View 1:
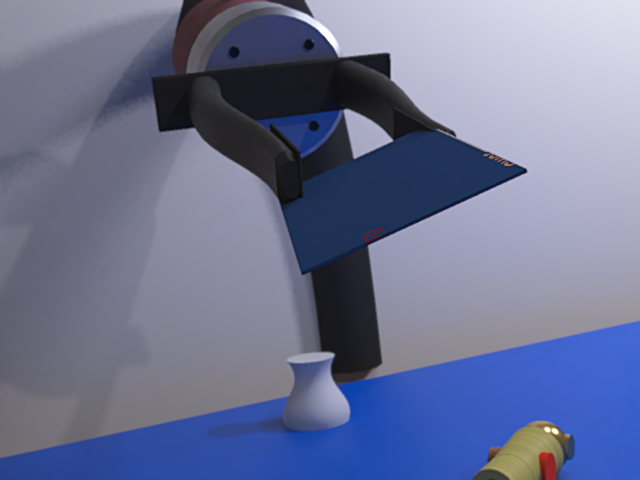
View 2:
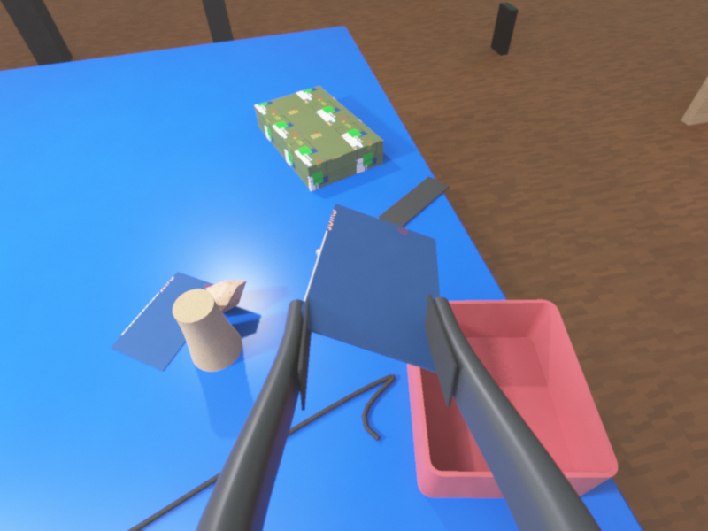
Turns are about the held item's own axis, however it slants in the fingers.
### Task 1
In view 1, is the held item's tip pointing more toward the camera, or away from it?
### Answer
toward
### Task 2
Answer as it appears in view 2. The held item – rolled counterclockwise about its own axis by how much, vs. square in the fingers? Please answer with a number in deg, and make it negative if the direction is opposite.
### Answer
-18
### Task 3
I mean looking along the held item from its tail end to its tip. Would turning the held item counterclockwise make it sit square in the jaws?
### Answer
yes
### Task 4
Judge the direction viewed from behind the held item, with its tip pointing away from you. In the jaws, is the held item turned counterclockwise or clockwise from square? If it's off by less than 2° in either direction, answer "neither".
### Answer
clockwise
